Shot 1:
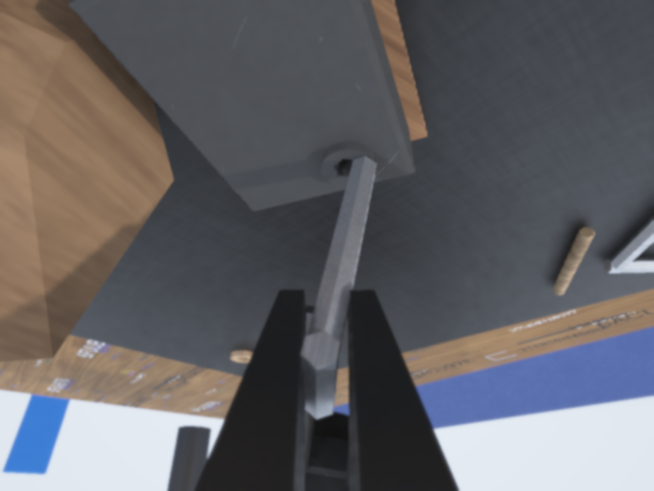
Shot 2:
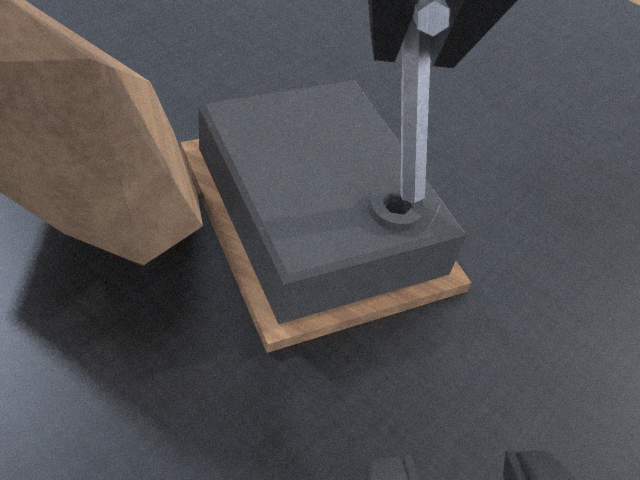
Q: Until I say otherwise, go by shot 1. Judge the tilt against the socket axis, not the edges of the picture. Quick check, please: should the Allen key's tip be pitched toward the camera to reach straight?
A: Yes

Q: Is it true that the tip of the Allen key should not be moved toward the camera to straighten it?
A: No

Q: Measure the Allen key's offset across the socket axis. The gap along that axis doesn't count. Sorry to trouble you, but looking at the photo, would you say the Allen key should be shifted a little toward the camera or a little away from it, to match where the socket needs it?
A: away

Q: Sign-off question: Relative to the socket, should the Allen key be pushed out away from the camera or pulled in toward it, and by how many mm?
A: Out away from the camera, 2.0 mm

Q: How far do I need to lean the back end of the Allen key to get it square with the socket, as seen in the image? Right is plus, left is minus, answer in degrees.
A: 10°

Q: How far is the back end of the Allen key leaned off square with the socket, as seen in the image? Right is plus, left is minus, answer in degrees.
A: -10°

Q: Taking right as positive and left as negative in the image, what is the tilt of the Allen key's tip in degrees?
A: 10°

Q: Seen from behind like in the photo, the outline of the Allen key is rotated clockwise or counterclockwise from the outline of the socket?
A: clockwise

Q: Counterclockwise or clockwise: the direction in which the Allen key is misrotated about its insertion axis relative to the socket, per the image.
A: clockwise

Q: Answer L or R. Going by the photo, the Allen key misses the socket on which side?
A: R

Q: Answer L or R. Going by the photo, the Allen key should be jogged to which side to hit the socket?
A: L
